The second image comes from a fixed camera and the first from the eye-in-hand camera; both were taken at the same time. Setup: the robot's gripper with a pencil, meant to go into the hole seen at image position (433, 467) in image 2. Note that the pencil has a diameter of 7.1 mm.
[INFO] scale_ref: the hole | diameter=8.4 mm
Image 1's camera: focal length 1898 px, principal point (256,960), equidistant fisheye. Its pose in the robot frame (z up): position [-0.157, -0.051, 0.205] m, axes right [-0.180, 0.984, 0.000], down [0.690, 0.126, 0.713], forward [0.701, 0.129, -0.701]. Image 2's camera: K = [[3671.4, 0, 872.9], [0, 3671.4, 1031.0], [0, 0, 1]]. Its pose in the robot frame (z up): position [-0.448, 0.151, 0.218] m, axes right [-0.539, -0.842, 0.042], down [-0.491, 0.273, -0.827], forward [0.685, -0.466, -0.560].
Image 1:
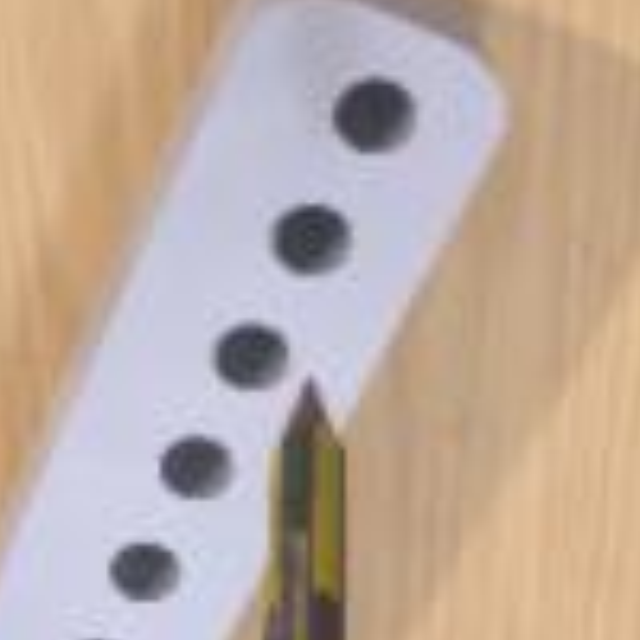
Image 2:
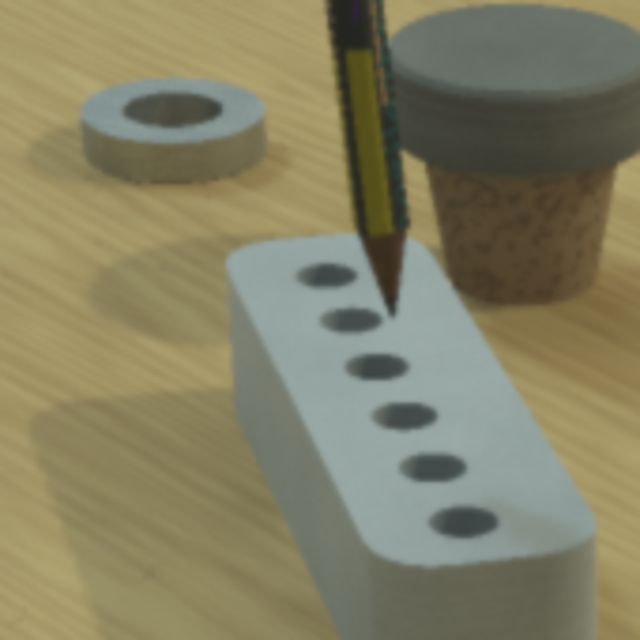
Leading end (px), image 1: (310,380)
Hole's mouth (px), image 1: (311,240)
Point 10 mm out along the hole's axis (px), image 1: (314,280)
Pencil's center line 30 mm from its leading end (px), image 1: (306,596)
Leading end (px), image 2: (393,316)
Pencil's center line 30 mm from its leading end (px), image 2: (361,64)
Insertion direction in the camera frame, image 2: [-0.04, 0.83, 0.56]
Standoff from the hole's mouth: 16.9 mm
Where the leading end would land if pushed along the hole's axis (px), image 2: (397,444)
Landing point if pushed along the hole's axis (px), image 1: (306,306)

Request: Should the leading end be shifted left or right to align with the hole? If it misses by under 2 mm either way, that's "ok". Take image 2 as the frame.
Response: Right

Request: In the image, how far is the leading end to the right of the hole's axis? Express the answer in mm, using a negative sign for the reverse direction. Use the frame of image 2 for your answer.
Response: -4.3

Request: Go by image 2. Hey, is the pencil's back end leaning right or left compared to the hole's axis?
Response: Left

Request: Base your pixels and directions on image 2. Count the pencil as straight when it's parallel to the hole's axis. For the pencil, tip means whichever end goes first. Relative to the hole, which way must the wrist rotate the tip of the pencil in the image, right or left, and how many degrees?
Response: Left, 5 degrees

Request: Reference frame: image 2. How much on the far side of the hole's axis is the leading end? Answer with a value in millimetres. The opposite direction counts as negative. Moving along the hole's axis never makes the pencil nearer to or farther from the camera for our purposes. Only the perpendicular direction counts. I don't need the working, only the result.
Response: 6.6

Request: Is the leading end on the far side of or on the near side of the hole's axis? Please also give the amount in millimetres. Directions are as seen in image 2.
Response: Far side, 6.6 mm

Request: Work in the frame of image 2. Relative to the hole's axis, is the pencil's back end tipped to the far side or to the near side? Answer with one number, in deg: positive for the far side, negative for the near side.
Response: 10
